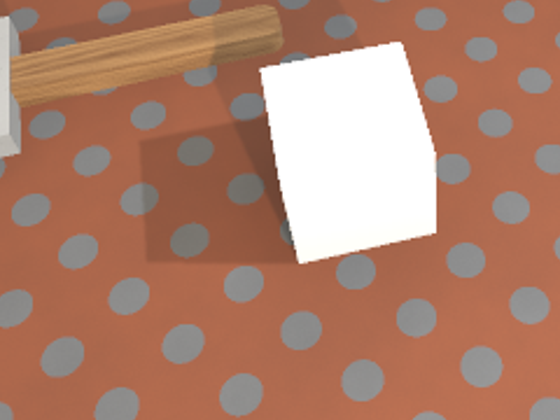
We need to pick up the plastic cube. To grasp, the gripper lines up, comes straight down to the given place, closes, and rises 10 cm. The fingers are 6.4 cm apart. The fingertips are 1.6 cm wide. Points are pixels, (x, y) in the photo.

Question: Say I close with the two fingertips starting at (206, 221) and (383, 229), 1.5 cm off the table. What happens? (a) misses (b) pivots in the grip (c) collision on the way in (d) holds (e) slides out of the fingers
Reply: c
